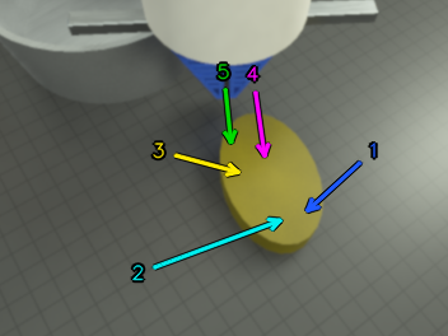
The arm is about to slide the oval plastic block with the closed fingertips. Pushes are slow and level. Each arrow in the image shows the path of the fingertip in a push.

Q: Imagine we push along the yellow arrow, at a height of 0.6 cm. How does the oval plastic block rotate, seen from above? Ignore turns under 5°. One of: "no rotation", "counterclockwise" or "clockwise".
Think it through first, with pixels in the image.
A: The push goes from (175, 155) to (238, 172).
In the image, it goes mostly right.
The center of mass is at (269, 180).
The push's line passes through the center of mass.
Pushing right, through the center of mass, slides it with almost no turn.
Answer: no rotation
